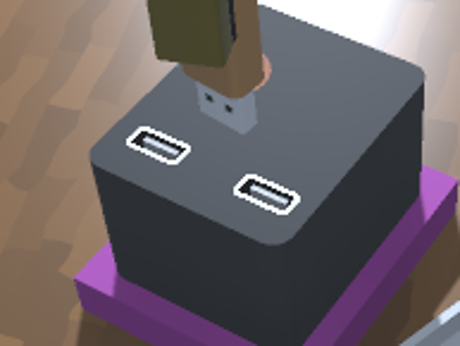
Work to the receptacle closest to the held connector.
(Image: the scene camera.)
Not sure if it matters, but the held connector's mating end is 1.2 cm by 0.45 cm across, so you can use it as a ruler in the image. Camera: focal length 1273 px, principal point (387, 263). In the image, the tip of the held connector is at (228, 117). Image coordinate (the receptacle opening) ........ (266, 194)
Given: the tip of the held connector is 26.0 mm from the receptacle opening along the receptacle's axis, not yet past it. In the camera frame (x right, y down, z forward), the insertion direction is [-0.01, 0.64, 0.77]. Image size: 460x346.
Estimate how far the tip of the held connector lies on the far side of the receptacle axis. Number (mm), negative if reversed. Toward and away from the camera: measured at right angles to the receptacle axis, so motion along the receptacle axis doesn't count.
-2

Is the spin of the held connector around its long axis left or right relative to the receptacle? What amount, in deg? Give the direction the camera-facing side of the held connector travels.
Left, 5.9°

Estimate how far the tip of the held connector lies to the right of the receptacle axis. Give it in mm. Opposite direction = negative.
-6

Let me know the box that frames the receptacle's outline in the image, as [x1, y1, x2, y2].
[237, 176, 296, 212]

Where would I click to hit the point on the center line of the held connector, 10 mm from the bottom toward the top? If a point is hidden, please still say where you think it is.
(224, 81)

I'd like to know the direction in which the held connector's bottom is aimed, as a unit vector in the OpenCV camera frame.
[-0.01, 0.63, 0.77]

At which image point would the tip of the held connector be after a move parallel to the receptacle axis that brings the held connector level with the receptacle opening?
(239, 202)

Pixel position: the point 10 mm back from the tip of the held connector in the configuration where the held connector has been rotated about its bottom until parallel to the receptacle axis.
(224, 81)

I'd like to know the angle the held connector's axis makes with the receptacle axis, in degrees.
0.6°
